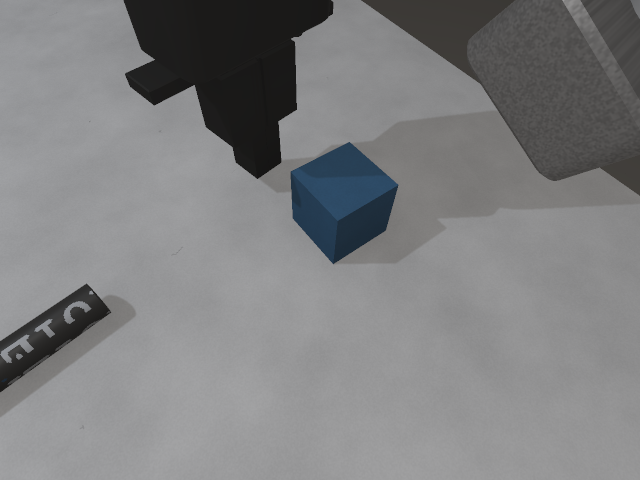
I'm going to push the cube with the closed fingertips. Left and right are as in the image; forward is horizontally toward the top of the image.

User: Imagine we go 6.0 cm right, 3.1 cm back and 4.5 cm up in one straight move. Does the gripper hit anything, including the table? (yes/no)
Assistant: yes
